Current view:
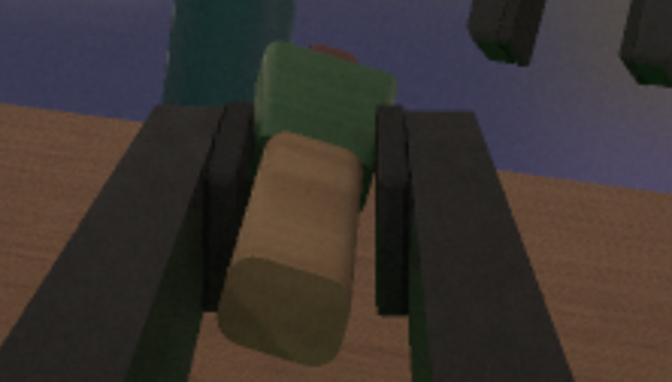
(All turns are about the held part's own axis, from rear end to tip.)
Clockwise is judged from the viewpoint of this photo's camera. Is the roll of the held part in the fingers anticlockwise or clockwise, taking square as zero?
Clockwise
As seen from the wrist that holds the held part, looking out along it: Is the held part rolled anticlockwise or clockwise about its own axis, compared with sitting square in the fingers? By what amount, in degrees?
15° clockwise
